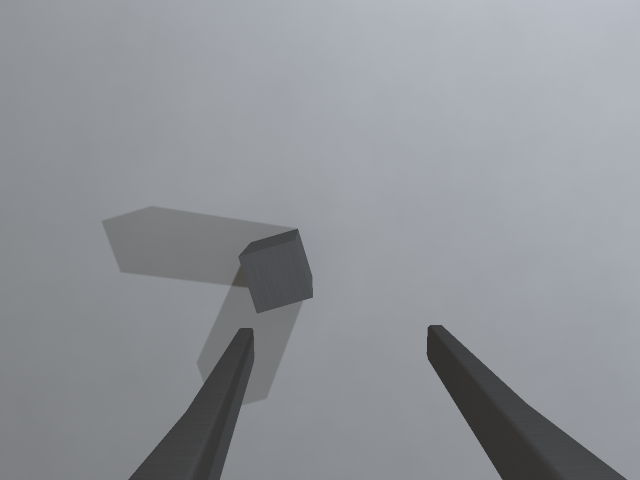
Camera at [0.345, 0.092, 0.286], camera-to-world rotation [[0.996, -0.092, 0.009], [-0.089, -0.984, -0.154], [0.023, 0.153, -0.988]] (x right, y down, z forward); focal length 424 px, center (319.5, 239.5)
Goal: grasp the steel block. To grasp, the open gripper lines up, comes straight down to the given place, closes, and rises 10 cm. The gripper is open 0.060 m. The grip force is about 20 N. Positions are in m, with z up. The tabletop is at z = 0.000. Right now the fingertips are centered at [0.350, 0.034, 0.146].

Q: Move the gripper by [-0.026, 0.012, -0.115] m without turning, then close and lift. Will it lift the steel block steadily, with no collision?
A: Yes.
